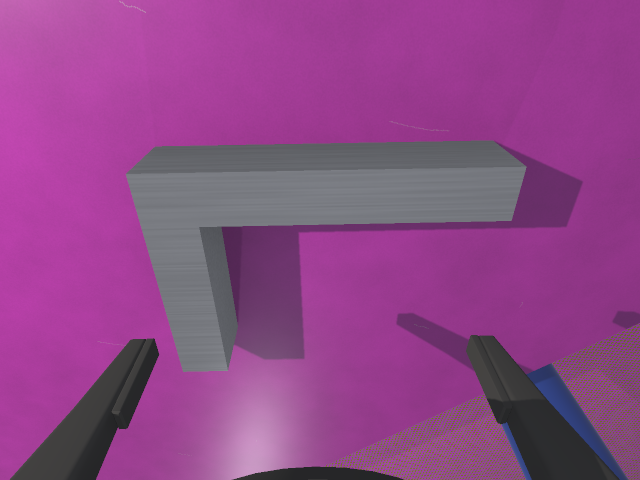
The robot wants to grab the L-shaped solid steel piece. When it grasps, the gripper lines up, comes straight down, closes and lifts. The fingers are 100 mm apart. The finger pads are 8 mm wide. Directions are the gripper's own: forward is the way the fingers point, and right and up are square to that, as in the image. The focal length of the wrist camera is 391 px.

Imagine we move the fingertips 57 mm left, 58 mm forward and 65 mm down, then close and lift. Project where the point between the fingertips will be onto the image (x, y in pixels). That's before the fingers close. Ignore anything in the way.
[206, 350]

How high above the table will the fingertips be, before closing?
22 mm

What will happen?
It swings in the fingers, since they grip too far from its center of mass.

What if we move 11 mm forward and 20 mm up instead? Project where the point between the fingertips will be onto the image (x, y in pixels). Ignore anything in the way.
[313, 275]

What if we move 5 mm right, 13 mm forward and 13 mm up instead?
[329, 286]

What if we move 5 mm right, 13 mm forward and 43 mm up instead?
[330, 206]

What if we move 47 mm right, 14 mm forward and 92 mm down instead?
[411, 458]

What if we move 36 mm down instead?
[314, 413]

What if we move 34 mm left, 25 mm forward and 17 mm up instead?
[215, 257]

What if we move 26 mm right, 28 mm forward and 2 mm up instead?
[381, 283]

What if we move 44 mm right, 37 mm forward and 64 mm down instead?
[403, 380]
